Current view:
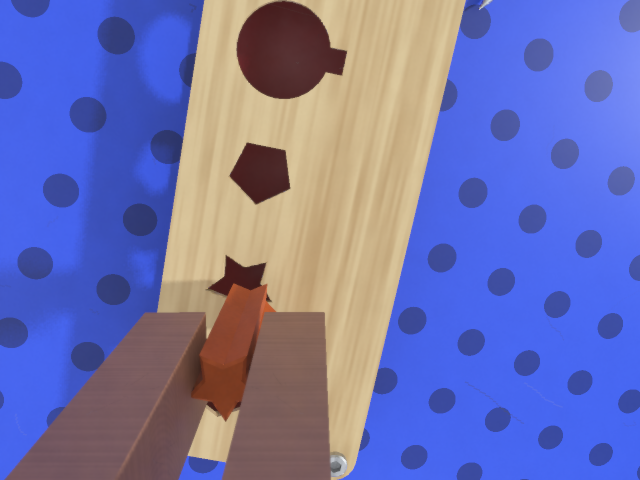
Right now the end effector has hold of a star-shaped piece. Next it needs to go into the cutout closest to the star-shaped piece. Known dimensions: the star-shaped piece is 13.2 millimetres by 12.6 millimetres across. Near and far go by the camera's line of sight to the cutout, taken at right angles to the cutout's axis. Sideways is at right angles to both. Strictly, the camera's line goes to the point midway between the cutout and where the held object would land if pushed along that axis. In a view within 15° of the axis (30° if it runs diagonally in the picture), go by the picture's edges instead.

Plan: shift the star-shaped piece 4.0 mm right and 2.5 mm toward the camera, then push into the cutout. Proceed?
No. That move goes the wrong way. Twist the star-shaped piece 11° clockwise, as seen from its back end. Move the star-shaped piece 4.0 mm left and 2.5 mm toward the camera. Then slide it straight in.
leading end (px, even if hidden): (251, 304)
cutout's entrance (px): (240, 285)
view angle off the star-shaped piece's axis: 19°
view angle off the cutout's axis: 18°
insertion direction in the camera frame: [-0.01, -0.21, 0.98]
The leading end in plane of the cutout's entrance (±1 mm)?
no
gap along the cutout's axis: 3.5 mm
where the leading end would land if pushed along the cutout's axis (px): (252, 300)
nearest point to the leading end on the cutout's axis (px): (239, 290)
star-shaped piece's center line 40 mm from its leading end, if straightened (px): (227, 376)
